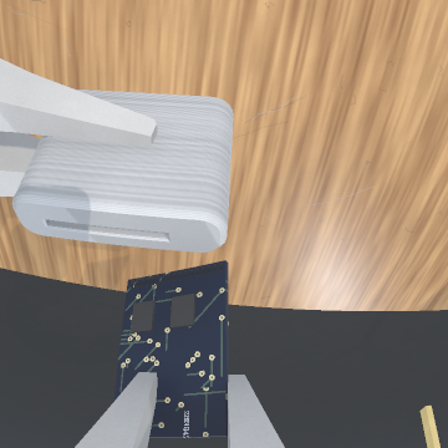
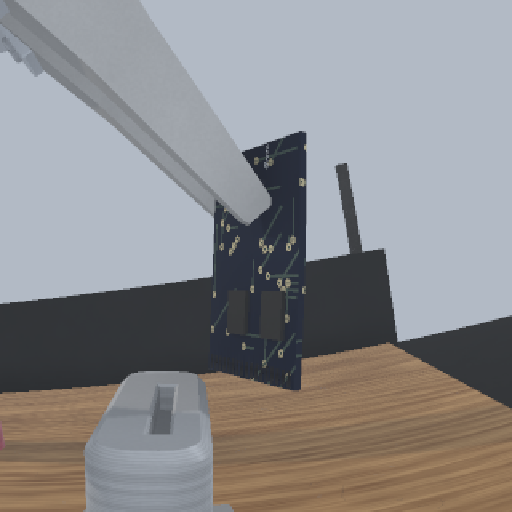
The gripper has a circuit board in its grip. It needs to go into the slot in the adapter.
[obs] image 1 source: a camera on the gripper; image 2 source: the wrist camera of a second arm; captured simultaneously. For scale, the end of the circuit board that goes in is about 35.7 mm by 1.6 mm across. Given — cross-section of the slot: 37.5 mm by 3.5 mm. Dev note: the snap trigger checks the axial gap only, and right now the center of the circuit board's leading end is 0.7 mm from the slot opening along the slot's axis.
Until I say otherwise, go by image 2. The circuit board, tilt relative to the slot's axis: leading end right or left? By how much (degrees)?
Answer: left, 2°
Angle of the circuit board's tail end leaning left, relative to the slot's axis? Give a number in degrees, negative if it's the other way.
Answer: -2
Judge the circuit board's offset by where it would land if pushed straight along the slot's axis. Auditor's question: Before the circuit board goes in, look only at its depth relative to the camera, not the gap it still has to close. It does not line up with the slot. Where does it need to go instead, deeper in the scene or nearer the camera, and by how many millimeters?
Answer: Nearer the camera, 21.1 mm
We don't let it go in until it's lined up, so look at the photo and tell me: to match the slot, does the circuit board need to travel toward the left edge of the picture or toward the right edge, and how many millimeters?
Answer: Toward the left edge, 17.6 mm
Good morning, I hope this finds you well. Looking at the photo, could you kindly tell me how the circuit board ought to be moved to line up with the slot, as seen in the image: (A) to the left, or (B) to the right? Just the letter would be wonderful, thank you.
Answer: A
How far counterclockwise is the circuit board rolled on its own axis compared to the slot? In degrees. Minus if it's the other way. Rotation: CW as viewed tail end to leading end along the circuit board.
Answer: 27
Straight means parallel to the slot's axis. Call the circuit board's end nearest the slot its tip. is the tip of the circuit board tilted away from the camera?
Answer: no
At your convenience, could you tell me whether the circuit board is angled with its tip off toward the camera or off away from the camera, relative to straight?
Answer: Toward
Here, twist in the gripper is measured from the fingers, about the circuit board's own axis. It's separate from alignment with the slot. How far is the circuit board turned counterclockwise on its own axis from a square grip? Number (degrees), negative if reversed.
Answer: 25
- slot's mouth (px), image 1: [104, 231]
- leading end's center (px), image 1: [175, 271]
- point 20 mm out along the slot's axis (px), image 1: [89, 289]
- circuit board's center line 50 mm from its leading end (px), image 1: [166, 427]
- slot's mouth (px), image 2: [163, 404]
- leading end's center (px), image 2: [249, 379]
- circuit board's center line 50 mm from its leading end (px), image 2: [256, 160]
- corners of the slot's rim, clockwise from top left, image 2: [159, 384], [175, 384], [168, 433], [147, 433]
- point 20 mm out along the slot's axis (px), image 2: [163, 301]
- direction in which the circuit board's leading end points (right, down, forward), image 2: [-0.04, 0.98, -0.19]
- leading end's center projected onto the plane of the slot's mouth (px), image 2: [249, 382]
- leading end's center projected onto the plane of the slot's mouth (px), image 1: [175, 269]
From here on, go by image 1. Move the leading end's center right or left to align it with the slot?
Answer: left
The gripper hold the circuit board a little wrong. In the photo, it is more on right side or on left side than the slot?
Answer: Right side
